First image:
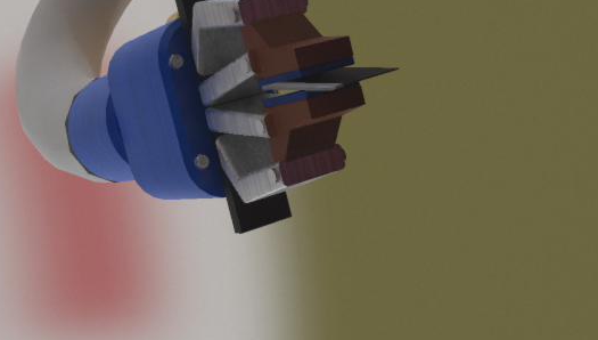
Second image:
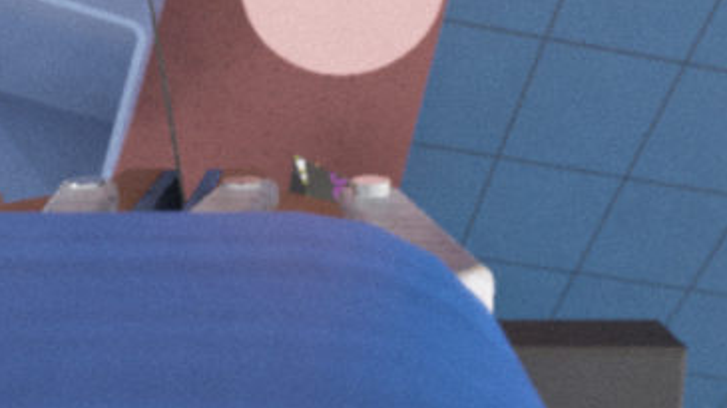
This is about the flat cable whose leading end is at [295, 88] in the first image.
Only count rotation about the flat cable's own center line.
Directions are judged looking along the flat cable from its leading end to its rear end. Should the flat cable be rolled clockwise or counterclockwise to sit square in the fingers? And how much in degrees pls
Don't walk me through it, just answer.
Counterclockwise, 14°
